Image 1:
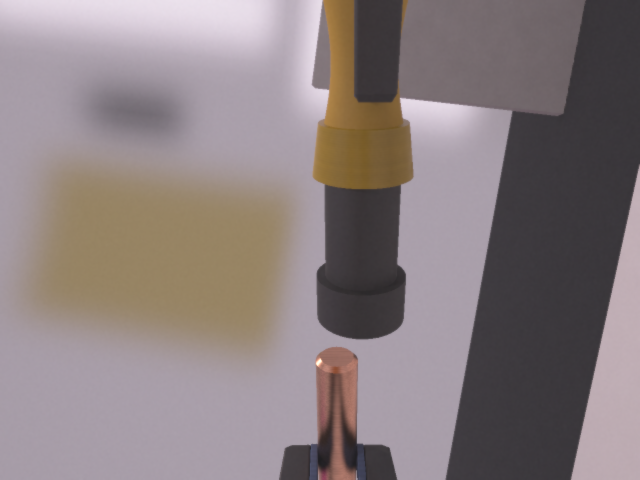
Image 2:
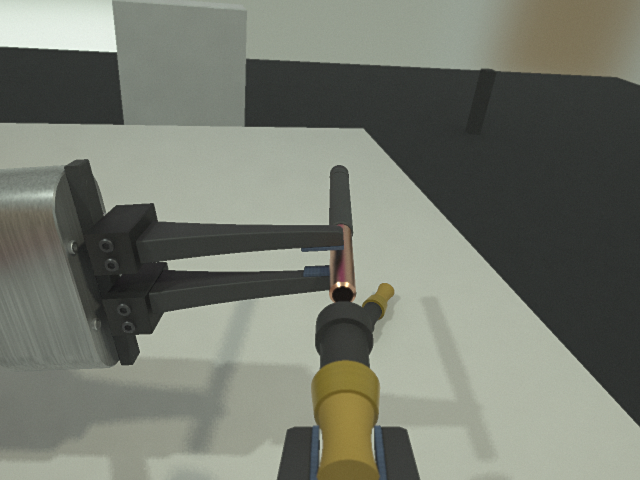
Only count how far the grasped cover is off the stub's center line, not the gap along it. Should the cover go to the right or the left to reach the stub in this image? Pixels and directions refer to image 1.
The left
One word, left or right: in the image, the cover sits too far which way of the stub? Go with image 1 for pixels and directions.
right
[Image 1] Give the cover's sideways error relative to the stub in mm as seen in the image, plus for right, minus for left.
+5.1 mm
